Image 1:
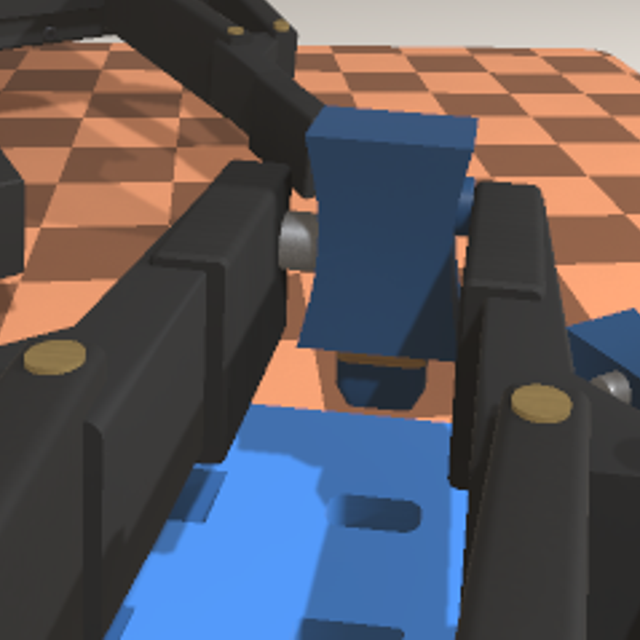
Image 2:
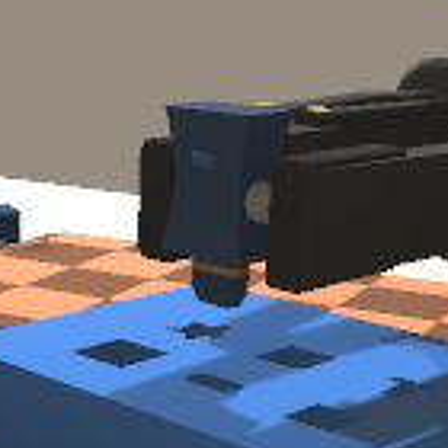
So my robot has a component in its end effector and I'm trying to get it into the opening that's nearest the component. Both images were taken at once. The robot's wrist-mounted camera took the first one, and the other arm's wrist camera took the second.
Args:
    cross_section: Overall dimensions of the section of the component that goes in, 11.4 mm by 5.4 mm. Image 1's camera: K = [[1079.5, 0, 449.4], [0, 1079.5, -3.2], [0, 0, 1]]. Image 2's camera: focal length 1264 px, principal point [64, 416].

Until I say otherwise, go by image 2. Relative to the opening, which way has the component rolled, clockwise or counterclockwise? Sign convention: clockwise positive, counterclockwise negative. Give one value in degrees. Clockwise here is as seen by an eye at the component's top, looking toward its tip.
0

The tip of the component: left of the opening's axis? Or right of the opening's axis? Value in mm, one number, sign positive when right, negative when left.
0.0

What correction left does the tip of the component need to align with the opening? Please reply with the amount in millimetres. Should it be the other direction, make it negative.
0.0

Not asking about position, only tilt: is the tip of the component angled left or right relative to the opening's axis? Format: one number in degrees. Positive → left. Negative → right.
0

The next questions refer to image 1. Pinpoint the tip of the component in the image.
[380, 400]

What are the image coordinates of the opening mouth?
[373, 513]

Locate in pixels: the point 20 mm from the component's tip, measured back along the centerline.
[388, 251]

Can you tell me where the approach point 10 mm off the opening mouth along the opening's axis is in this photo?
[377, 442]

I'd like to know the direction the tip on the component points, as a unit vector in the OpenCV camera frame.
[-0.06, 0.98, 0.18]

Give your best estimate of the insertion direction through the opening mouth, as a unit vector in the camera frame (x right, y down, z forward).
[-0.06, 0.98, 0.18]

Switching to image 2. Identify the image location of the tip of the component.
[218, 302]

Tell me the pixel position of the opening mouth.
[214, 382]

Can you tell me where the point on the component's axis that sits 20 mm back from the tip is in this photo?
[224, 197]

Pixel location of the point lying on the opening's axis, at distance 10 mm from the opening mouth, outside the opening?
[217, 333]

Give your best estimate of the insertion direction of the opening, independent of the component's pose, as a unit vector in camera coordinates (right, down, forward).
[-0.01, 0.94, 0.34]

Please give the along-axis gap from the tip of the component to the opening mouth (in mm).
16.0

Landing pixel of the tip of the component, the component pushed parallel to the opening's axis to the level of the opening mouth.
[214, 382]

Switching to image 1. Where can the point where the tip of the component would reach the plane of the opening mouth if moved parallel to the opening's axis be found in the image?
[373, 513]

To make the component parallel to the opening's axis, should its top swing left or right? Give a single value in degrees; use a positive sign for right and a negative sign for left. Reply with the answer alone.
0
